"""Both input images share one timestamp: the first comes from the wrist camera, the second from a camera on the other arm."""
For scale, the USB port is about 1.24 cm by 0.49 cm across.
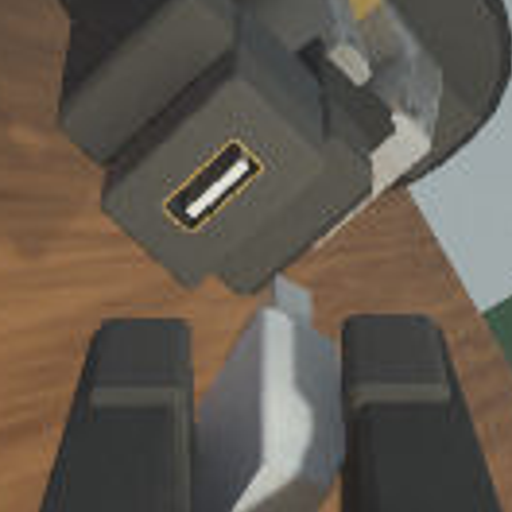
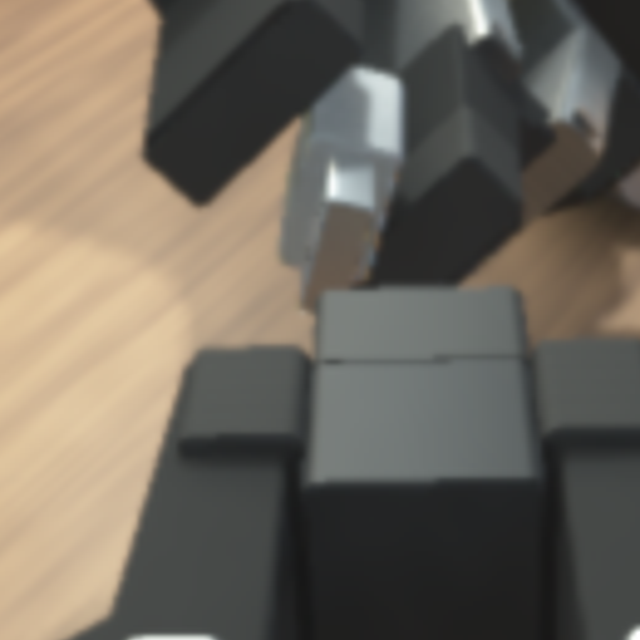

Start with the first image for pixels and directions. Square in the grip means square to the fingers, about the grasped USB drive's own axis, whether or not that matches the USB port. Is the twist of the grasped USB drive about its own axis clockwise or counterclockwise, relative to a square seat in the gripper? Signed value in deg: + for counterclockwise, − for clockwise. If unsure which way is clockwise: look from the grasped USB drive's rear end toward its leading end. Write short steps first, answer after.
Across its leading end, its midline runs from (248, 316) to (284, 334)
Square in the fingers, that would run from (245, 325) to (286, 325)
So it's rolled about 30° clockwise
Final answer: -30
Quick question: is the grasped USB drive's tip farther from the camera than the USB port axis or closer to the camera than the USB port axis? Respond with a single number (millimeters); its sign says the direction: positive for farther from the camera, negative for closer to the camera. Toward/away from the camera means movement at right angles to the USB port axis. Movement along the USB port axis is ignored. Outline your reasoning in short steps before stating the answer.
The first image: leading end at (266, 325), USB port at (211, 187)
The second image: leading end at (335, 261), USB port at (422, 419)
Let g be the gap along the axis, d the offset away from the first image's camera, and s the offset to the right in the first image
s ≈ 6.7 mm
In the first image it looks 14.7 mm out along the axis: 0.37 g + 0.93 d - 0.04 s = 14.7
In the second image it looks 15.1 mm out along the axis: 0.47 g - 0.63 d + 0.62 s = 15.1
Solving: g = 29.3 mm, d = 4.5 mm
Final answer: 4.5
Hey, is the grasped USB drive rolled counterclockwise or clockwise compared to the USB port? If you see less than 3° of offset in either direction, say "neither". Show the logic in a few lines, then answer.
Across its leading end, its midline runs from (248, 316) to (284, 334)
Matched to the USB port, that would run from (252, 312) to (280, 338)
So it's rolled about 17° counterclockwise
Final answer: Counterclockwise
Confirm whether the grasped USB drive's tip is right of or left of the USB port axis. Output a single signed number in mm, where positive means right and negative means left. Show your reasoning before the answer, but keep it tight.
Leading end at (266, 325), USB port at (211, 187)
Gap along the axis ≈ 29.1 mm
Pushed straight in, it lands at (265, 221)
Its miss has a component of 54.0 px right
Scale that way ≈ 8.08 px/mm
Offset = 54.0 / 8.08 = 6.7 mm
Final answer: 6.7
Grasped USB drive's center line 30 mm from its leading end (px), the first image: (267, 465)
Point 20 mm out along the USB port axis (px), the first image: (208, 253)
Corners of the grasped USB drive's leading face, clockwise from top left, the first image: (275, 273), (311, 291), (257, 376), (221, 358)
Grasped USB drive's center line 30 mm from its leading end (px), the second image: (341, 145)
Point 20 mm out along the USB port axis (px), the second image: (419, 316)
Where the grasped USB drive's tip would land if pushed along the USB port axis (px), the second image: (327, 405)
